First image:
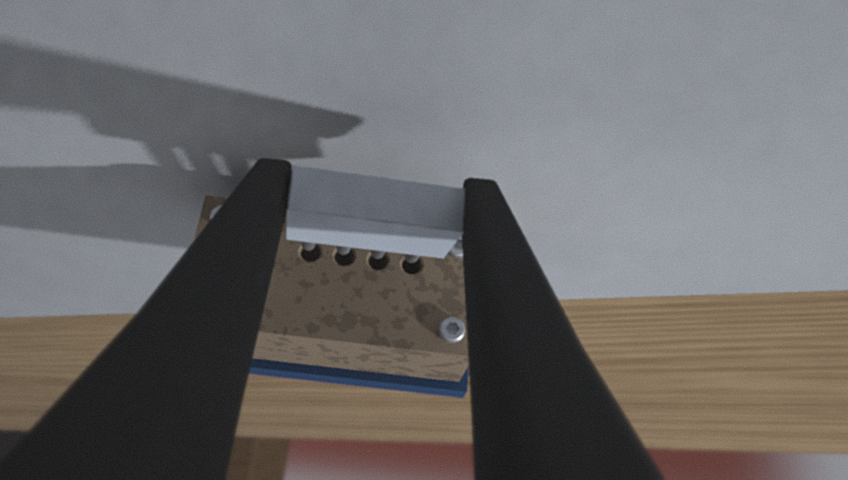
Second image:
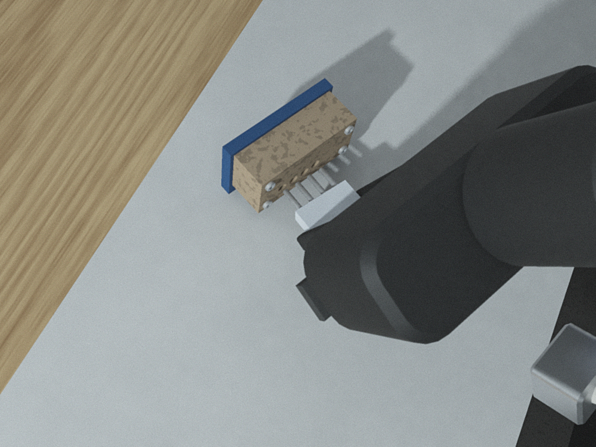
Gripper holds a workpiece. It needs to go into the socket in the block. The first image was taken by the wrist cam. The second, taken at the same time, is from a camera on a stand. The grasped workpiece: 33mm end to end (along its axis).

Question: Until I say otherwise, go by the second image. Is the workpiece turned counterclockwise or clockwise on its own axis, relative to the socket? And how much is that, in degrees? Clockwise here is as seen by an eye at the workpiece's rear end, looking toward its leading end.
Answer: Counterclockwise, 2 deg
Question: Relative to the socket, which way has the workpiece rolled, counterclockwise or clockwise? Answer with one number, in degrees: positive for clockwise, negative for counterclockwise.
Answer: -2
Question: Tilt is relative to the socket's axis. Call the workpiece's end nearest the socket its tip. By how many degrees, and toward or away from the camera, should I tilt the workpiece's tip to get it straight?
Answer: 9 degrees, toward the camera.
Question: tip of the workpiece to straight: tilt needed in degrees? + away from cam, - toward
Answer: -9°
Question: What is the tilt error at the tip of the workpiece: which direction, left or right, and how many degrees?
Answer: Right, 2°
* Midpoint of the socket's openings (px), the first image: [361, 257]
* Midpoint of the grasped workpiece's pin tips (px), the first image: [360, 250]
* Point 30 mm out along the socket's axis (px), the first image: [365, 195]
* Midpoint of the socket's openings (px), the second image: [298, 175]
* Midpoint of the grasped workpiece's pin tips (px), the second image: [303, 180]
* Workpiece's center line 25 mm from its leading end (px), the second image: [330, 212]
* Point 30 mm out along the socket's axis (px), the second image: [335, 214]
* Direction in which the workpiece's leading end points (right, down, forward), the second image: [-0.58, -0.70, 0.41]
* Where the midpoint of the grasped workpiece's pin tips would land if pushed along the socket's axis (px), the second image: [299, 175]
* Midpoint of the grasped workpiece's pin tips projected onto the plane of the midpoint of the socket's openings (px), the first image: [360, 256]
